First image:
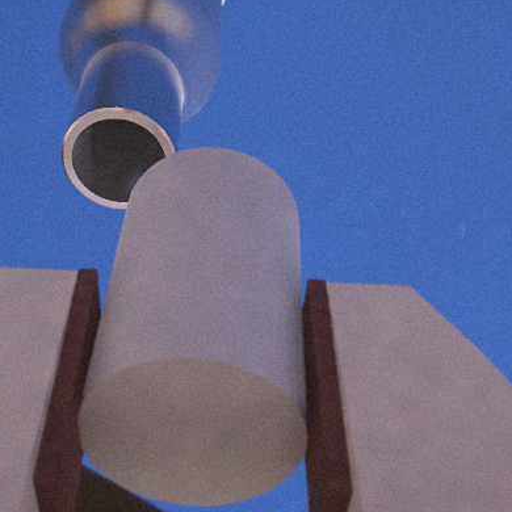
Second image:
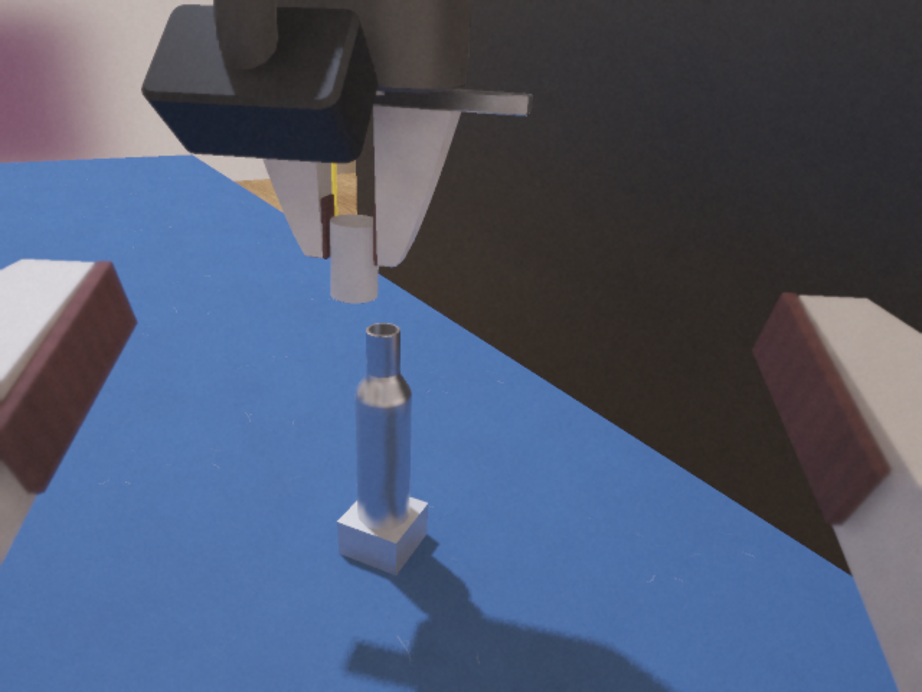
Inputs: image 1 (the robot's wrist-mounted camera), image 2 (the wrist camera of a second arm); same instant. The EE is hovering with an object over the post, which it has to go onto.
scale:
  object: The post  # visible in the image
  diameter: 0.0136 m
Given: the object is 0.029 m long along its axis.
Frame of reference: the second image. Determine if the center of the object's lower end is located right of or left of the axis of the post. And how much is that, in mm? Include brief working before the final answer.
Leading end at [354, 295], post at [383, 329]
Gap along the axis ≈ 13.3 mm
Pushed straight on, it lands at [354, 326]
Its miss has a component of 28.2 px left
Scale that way ≈ 2.57 px/mm
Offset = 28.2 / 2.57 = 11.0 mm
Answer: left, 11.0 mm
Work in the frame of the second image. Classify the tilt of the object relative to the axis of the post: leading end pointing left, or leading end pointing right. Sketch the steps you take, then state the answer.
Leading end at [354, 295]
20 mm back along its center line: [354, 244]
If it were straight, that would be at [353, 244]
The difference has a component of 1.8 px right
At about 2.73 px/mm, that's 1.8 / 2.73 = 0.7 mm
Its back end leans asin(0.7 / 20) = 2° that way, so its leading end points left
Answer: left
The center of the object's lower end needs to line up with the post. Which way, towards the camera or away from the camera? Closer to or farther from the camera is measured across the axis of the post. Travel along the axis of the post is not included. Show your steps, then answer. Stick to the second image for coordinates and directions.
The second image: leading end at [354, 295], post at [383, 329]
The first image: leading end at [212, 222], post at [118, 162]
Let g be the gap along the axis, d the offset away from the second image's camera, and s the offset to the right in the second image
s ≈ -11.0 mm
In the second image it looks 13.2 mm out along the axis: 0.91 g + 0.41 d + 0.01 s = 13.2
In the first image it looks 10.6 mm across the axis (right is positive): 0.54 d - 0.84 s = 10.6
Solving: g = 13.5 mm, d = 2.5 mm
Answer: towards
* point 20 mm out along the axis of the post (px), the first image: [97, 268]
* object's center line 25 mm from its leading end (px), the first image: [195, 401]
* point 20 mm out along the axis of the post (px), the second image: [383, 281]
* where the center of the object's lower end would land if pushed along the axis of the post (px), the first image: [214, 156]
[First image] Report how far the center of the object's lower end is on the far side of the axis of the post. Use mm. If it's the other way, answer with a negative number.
-2.5
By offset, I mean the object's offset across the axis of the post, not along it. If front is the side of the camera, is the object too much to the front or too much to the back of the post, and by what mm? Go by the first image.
Too much to the front, 2.5 mm.
